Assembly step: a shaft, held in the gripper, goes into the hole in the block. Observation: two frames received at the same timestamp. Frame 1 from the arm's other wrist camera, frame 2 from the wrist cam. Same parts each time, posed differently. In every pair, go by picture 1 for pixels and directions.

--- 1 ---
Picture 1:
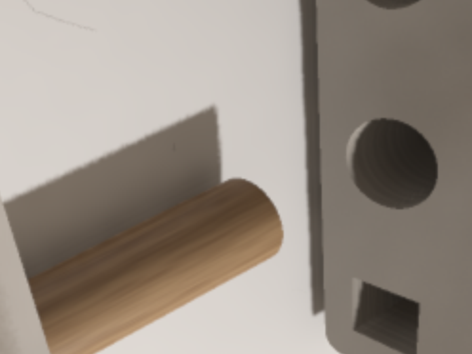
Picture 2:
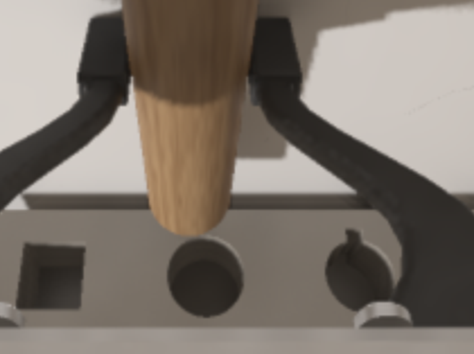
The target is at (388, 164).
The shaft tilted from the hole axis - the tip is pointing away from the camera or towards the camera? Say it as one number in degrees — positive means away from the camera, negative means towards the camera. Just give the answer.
0
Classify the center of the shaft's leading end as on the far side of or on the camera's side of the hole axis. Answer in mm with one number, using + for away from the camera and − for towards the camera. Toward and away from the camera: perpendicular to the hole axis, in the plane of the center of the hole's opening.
+12
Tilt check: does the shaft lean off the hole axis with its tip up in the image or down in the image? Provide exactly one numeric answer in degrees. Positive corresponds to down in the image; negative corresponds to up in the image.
0

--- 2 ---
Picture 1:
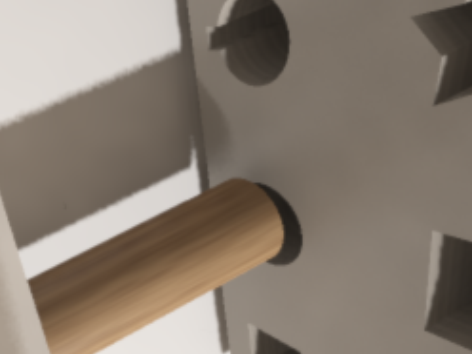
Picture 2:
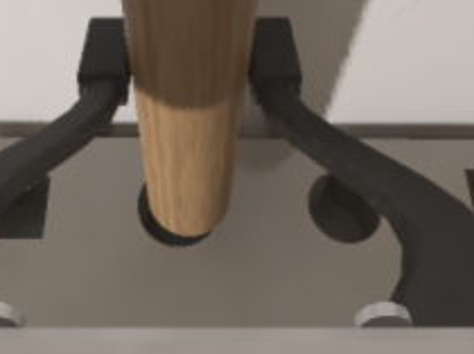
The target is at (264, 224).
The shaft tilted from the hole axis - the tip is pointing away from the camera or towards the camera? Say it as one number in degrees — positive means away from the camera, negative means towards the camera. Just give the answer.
0
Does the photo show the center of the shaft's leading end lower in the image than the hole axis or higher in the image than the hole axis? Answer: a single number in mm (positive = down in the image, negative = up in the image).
-3
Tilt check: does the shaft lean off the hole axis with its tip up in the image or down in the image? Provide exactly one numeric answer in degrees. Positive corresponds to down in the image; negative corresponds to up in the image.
0

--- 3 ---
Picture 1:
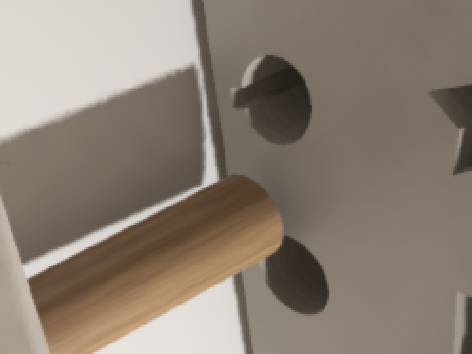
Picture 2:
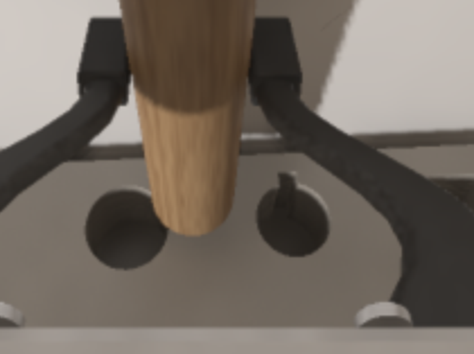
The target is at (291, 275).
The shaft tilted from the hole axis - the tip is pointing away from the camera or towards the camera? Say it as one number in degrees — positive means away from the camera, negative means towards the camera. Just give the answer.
+1
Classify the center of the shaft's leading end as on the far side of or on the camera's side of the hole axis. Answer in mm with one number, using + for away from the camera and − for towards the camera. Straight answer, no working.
-5
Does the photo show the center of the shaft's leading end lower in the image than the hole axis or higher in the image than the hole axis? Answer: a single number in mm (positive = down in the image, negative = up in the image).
-16
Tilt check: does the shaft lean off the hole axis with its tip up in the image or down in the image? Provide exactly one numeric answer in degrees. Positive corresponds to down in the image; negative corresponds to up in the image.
-2

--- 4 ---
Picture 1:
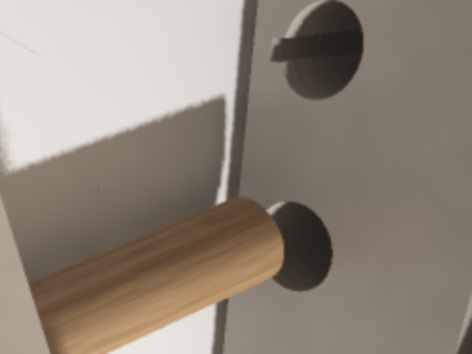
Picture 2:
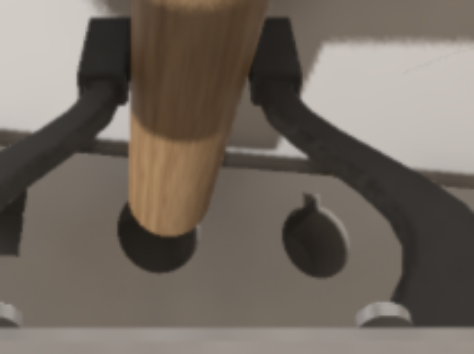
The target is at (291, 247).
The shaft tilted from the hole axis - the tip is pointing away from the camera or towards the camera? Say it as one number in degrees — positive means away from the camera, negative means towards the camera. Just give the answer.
-5
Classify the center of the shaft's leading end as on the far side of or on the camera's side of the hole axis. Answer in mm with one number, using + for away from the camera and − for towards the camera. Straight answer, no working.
+5
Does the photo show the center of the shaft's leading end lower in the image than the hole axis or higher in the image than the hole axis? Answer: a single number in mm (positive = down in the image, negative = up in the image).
-4
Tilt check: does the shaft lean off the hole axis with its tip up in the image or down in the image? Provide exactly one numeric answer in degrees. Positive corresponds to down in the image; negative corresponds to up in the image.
-8

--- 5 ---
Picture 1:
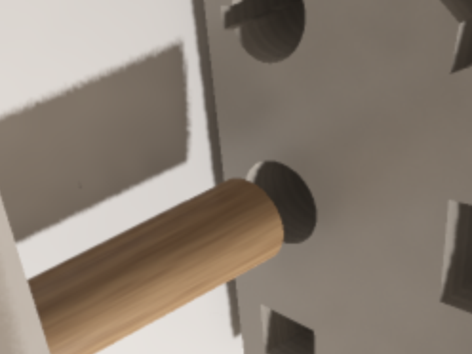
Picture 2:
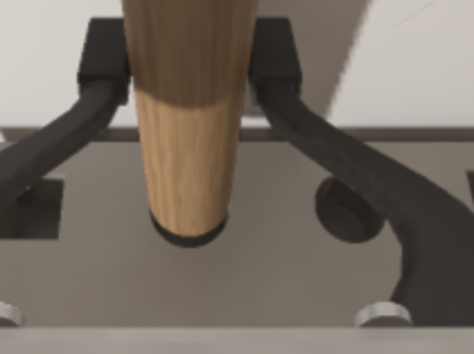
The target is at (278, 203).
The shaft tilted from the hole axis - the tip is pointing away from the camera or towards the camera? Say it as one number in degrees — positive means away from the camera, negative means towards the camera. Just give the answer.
0
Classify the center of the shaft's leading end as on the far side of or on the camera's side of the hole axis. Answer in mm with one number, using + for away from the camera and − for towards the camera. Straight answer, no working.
0
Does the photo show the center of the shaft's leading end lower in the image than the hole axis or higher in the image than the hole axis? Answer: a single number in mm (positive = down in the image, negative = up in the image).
0
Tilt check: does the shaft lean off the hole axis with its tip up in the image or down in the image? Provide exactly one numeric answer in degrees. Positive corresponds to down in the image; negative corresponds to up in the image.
0

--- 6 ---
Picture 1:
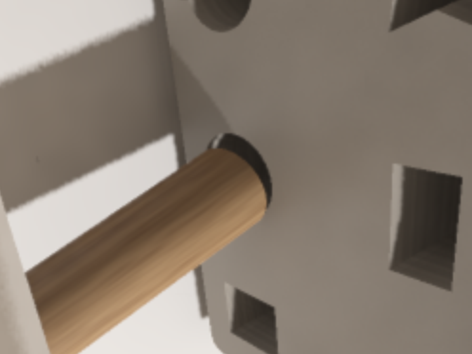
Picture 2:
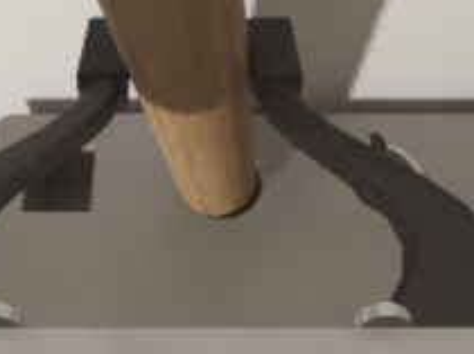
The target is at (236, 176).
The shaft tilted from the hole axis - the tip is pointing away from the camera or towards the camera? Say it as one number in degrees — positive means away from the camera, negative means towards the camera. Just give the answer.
+1
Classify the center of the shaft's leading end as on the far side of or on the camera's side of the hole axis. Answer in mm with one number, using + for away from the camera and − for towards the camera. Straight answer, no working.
+1
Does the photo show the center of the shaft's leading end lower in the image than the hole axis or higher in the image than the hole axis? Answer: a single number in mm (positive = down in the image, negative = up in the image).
+1
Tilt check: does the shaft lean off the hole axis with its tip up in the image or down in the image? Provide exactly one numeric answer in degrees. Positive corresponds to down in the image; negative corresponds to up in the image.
-7
